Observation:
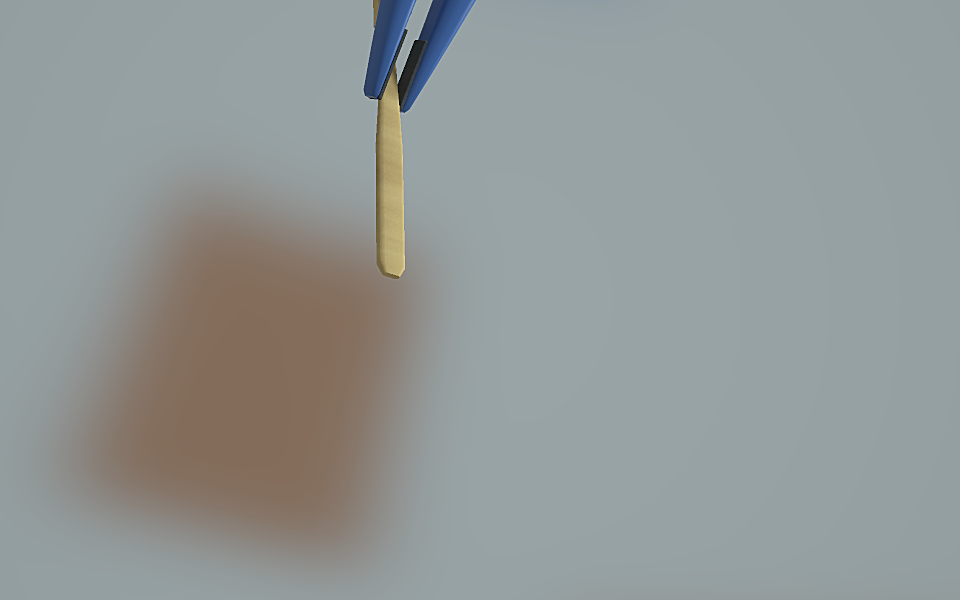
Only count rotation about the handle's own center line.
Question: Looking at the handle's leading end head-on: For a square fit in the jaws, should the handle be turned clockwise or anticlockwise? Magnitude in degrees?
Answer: Clockwise, 7°
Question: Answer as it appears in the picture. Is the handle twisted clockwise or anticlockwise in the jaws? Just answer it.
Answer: Anticlockwise
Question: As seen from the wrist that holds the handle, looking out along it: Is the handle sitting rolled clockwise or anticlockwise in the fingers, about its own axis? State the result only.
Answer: Clockwise
